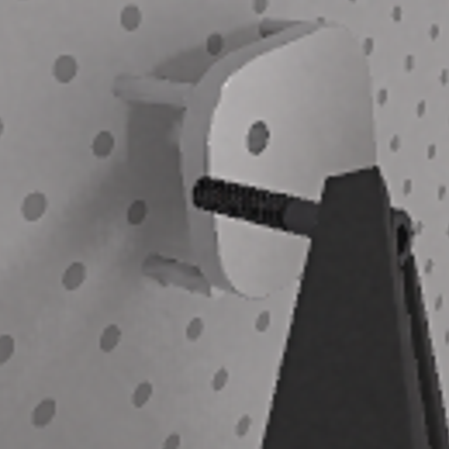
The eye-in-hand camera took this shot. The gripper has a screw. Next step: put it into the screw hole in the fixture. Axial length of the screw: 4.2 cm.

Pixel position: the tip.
(203, 192)
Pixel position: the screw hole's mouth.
(257, 138)
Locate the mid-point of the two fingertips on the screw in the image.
(372, 216)
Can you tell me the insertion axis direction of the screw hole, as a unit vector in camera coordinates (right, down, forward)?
[-0.85, -0.09, 0.52]
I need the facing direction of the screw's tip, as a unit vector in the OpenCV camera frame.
[-0.81, -0.08, 0.58]
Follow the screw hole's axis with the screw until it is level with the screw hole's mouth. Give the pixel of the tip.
(194, 190)
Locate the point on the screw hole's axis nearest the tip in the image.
(266, 139)
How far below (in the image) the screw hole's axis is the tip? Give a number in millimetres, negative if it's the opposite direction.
+12
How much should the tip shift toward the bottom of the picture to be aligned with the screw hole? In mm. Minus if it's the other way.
-12
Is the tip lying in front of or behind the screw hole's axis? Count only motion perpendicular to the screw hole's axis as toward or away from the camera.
In front
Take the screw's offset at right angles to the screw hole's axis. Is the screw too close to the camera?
Yes.
